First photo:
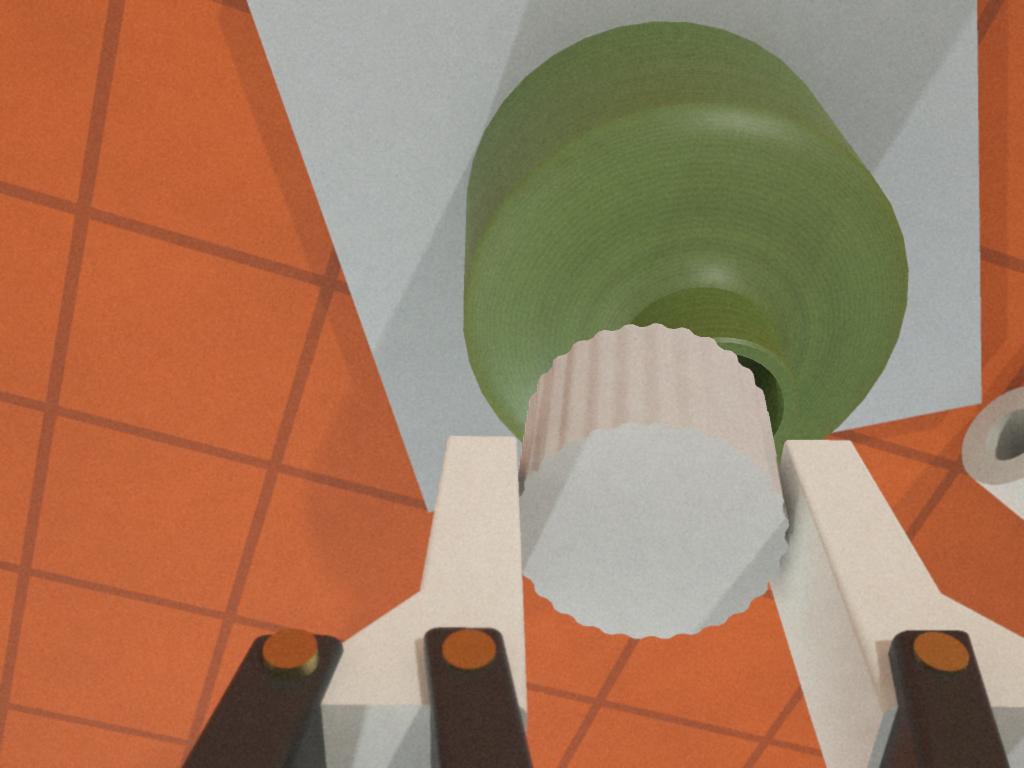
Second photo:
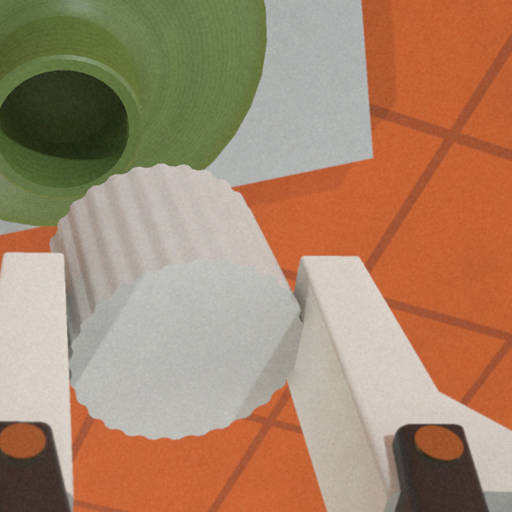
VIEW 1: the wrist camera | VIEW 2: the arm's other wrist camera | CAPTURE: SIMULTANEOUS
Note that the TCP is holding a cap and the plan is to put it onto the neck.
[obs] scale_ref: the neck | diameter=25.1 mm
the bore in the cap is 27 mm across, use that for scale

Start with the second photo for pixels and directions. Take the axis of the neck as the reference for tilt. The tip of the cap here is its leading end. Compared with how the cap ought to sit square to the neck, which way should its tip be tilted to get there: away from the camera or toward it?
Away from the camera
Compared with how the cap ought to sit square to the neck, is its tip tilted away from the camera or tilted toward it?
Toward it
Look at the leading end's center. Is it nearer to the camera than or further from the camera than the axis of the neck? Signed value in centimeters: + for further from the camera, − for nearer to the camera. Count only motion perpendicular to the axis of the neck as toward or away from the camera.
1.17
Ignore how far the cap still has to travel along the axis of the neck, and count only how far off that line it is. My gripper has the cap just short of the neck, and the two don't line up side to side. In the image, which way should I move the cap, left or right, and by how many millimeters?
Left, 11.3 mm
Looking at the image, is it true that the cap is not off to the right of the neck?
No
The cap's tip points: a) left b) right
a
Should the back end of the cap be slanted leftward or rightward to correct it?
It should be slanted leftward.
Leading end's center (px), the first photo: [646, 429]
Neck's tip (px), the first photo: [713, 413]
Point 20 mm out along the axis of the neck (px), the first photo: [738, 500]
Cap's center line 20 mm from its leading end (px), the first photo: [647, 528]
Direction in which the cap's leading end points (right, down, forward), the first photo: [0.09, -0.52, 0.85]
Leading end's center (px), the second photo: [152, 253]
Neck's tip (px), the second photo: [62, 131]
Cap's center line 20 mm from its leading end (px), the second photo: [184, 347]
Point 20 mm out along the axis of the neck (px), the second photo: [65, 201]
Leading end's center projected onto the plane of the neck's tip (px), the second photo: [141, 186]
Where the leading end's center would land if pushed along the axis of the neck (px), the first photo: [630, 354]
